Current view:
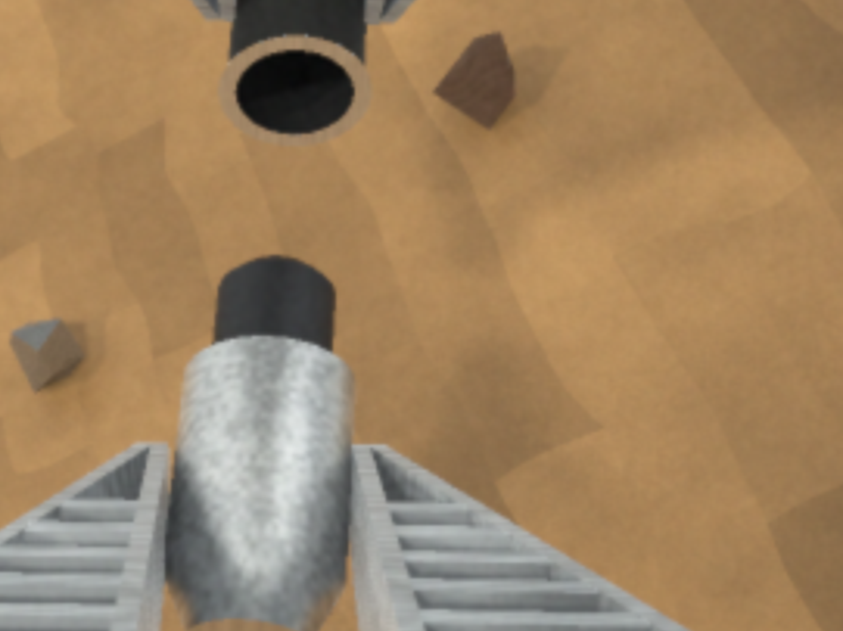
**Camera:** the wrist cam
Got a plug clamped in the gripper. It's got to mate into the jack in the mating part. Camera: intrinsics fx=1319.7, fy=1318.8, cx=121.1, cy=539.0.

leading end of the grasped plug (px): [277, 280]
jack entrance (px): [294, 93]
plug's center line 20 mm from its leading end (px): [265, 431]
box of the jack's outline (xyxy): [236, 49, 354, 134]

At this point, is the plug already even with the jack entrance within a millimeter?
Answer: no
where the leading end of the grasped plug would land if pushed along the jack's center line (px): [288, 108]

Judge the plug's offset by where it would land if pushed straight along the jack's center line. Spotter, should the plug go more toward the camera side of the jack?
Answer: Yes

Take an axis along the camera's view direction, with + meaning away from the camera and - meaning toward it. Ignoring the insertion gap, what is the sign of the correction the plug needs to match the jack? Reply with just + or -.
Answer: -
